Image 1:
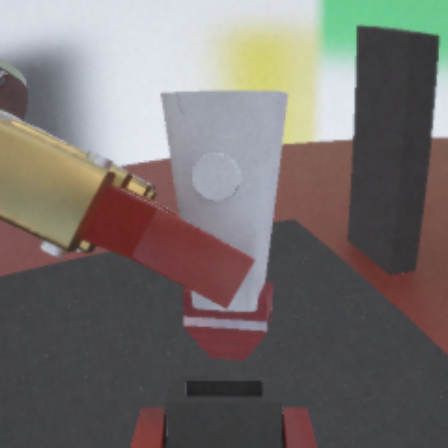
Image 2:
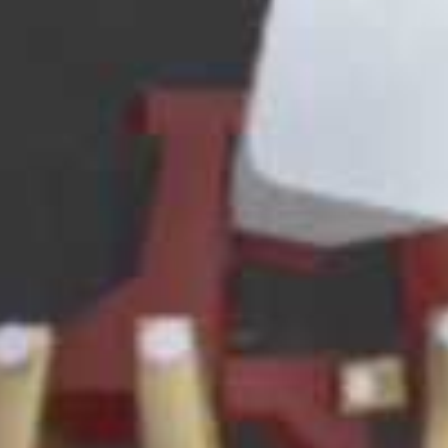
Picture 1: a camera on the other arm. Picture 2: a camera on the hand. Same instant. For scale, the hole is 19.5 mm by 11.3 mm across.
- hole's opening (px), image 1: (223, 388)
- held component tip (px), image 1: (229, 355)
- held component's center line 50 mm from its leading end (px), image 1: (227, 128)
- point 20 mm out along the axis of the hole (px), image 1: (223, 309)
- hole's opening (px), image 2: (192, 231)
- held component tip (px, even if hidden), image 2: (269, 204)
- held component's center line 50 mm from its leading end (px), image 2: (366, 101)
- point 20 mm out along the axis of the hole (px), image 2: (187, 202)
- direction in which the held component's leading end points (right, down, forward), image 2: [-0.21, 0.24, 0.95]
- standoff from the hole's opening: 11.7 mm
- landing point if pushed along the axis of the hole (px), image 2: (267, 220)
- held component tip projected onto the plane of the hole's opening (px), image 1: (229, 403)
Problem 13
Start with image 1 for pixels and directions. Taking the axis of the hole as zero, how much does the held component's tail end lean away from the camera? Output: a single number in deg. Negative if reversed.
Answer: -8
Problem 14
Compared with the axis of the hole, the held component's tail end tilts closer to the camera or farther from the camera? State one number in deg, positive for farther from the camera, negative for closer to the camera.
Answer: -8
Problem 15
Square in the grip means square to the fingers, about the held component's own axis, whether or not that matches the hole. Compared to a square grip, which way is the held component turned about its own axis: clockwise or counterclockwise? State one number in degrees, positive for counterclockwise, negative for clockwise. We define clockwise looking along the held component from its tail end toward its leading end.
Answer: -12
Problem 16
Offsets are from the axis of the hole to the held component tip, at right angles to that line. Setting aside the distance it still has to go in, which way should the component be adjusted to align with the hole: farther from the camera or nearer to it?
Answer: Farther
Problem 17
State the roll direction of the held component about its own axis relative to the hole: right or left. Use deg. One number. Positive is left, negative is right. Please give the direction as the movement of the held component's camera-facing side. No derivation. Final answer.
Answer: 12
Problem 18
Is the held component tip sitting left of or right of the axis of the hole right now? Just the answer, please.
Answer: right
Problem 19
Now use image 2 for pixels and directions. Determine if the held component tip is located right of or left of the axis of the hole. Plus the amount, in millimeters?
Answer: right, 10.1 mm
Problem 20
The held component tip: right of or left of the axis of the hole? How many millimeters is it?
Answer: right, 10.1 mm
